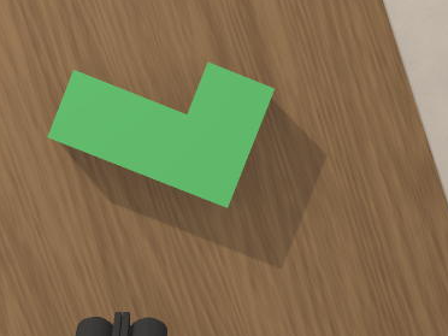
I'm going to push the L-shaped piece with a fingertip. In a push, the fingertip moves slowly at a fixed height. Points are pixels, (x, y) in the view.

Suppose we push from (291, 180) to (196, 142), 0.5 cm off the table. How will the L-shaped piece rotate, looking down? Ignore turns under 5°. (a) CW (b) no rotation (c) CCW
b
